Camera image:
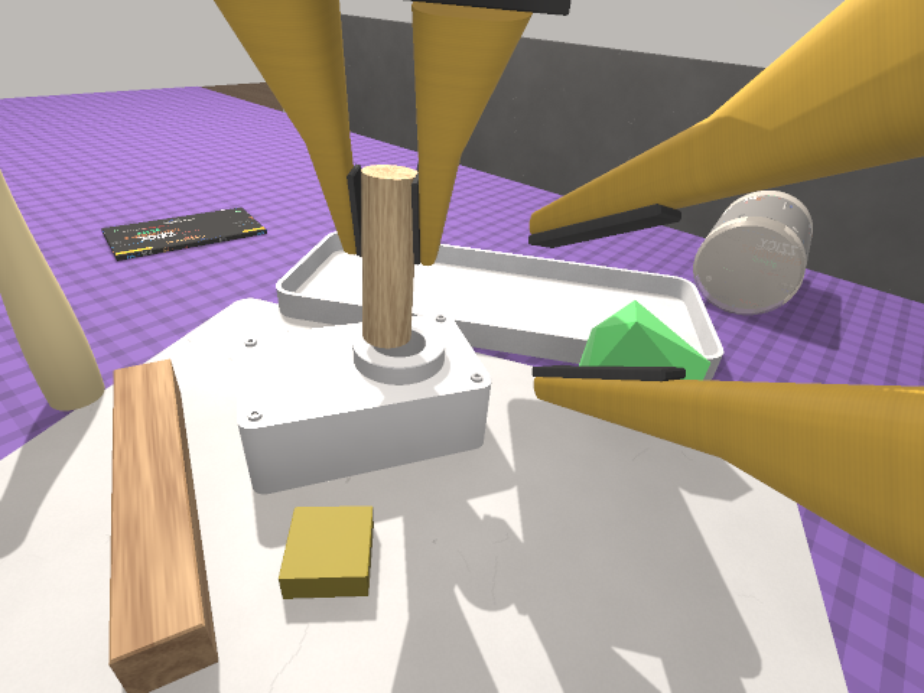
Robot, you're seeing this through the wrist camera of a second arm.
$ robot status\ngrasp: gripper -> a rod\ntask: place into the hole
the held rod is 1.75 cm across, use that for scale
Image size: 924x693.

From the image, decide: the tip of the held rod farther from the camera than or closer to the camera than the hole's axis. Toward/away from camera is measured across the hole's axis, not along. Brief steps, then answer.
Tip at [386, 335], hole at [399, 340]
Gap along the axis ≈ 4.8 mm
Pushed straight in, it lands at [387, 346]
Its miss has a component of 6.3 px closer to the camera
Scale that way ≈ 1.5 px/mm
Offset = 6.3 / 1.5 = 4.2 mm
Answer: Closer

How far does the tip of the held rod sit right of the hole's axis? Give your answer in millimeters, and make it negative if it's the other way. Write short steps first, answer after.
Tip at [386, 335], hole at [399, 340]
Gap along the axis ≈ 4.8 mm
Pushed straight in, it lands at [387, 346]
Its miss has a component of 12.4 px left
Scale that way ≈ 2.7 px/mm
Offset = 12.4 / 2.7 = 4.6 mm
Answer: -4.6

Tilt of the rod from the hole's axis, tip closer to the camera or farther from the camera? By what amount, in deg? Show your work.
If it were straight, the rod would be seen about 57° from end-on
It's seen about 59° from end-on
Its tail end leans 59 - 57 = 2° farther from the camera, so its tip points closer to the camera
Answer: 2 degrees closer
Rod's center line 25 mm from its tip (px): [388, 272]
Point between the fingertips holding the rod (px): [391, 254]
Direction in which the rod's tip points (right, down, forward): [-0.09, 0.85, 0.52]
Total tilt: 3 degrees
